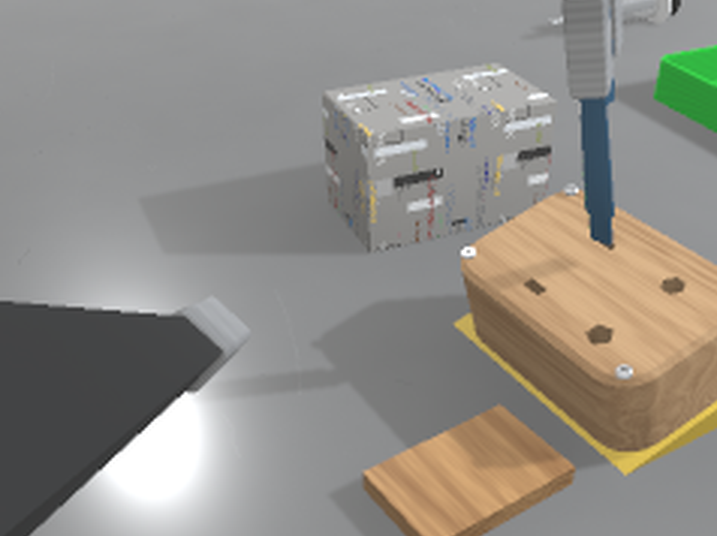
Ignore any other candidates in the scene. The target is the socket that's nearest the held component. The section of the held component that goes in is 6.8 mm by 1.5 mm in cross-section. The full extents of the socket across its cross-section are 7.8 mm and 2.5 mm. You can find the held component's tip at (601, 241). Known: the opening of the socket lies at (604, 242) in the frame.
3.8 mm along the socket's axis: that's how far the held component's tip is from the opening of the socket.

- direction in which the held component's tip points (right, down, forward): [0.22, 0.64, 0.73]
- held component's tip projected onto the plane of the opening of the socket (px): (602, 251)
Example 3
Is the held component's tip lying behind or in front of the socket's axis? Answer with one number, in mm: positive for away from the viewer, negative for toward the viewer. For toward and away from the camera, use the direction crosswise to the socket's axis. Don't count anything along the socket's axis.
-3.9
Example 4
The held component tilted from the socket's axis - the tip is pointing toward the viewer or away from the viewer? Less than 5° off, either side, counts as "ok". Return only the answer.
ok
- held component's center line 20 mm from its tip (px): (598, 183)
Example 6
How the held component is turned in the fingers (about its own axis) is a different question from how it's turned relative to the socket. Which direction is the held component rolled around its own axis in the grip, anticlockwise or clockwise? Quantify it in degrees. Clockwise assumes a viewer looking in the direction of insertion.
Hard to tell from this view: somewhere between 59° clockwise and 12° clockwise. I'd look again from closer, or from another side.
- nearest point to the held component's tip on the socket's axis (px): (604, 232)
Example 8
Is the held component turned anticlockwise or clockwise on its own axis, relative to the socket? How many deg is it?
Unclear from this view: somewhere between 10° clockwise and 37° anticlockwise. I'd look again from closer, or from another side.
